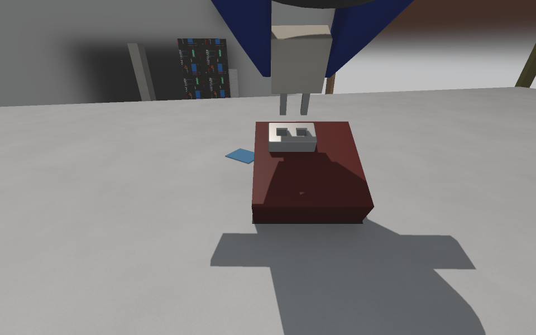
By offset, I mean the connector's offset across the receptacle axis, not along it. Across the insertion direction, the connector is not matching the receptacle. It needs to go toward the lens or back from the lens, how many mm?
Toward the lens, 4.9 mm.
